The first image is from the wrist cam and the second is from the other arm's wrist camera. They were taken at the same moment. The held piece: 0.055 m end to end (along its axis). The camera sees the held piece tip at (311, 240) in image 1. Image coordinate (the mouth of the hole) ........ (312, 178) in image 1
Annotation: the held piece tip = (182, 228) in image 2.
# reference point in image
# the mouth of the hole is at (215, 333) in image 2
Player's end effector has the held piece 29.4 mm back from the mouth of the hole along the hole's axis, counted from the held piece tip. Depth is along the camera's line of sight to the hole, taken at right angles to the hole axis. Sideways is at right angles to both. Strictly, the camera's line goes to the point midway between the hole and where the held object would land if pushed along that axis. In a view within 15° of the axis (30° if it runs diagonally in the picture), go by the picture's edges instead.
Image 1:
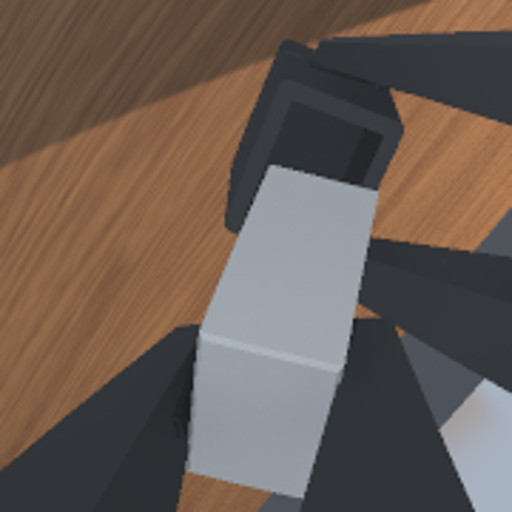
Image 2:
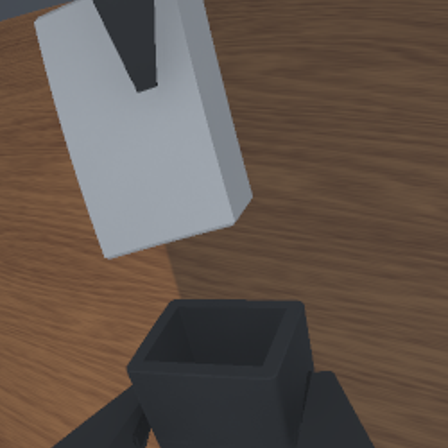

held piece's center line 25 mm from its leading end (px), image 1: (289, 312)
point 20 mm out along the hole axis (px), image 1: (315, 213)
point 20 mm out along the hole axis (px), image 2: (197, 265)
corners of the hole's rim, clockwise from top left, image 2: (177, 306), (286, 308), (262, 366), (143, 360)
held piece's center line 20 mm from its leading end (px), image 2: (156, 144)
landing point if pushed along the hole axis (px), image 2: (209, 332)
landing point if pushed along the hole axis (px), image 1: (306, 184)

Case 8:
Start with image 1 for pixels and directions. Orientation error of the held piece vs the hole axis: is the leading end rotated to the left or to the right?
right

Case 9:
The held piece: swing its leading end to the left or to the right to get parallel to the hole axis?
left

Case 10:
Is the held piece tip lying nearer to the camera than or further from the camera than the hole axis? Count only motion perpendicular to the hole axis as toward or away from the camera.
further

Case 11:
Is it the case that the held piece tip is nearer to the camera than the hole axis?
no

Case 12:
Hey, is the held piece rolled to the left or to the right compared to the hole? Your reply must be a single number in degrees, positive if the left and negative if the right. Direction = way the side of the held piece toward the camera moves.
11

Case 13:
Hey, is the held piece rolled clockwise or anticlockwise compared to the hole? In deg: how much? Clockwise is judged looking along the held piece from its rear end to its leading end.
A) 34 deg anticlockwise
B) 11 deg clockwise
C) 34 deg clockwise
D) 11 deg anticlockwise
D

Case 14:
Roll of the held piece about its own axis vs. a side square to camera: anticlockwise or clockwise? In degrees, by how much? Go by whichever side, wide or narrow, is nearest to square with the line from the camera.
anticlockwise, 4 deg

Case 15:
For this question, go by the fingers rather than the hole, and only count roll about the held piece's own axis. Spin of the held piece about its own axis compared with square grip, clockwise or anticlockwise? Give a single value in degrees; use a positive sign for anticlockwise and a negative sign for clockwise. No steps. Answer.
-20

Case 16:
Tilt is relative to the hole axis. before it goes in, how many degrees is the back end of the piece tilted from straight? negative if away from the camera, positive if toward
-5°

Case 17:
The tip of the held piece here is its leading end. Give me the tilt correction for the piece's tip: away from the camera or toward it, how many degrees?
Away from the camera, 5°

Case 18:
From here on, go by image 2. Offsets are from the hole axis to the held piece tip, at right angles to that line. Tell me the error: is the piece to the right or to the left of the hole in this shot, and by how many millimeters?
To the left, 1.5 millimeters
